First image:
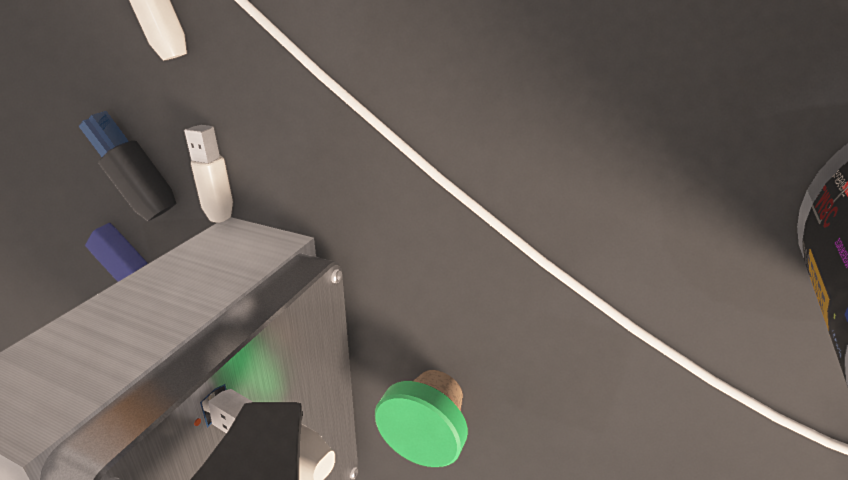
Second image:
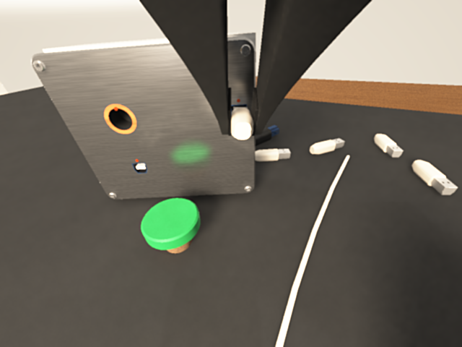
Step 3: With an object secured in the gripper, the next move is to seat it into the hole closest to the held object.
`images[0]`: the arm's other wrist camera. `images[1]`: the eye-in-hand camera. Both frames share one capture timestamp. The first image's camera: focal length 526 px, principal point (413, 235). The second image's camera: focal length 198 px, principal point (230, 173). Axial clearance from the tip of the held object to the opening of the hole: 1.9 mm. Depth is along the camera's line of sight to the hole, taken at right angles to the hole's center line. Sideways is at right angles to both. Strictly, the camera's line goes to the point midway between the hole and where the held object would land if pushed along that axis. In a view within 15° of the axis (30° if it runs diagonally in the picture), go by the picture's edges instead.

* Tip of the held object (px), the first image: (220, 404)
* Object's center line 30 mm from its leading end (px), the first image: (303, 454)
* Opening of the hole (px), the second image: (238, 112)
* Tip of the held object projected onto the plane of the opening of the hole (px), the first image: (215, 402)
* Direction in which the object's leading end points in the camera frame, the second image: [0.01, -0.48, 0.88]
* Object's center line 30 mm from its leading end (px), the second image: (242, 126)
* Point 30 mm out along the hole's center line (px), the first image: (307, 442)
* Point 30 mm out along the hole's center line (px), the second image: (240, 133)
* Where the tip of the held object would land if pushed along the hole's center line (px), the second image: (240, 112)
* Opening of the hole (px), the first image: (215, 403)
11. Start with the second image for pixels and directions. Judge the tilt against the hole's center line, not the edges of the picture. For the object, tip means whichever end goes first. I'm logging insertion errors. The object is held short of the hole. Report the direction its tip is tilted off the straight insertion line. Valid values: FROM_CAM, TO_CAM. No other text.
FROM_CAM
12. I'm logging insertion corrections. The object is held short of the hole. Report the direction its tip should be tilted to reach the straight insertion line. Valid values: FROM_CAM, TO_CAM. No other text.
TO_CAM
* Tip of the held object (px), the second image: (240, 113)
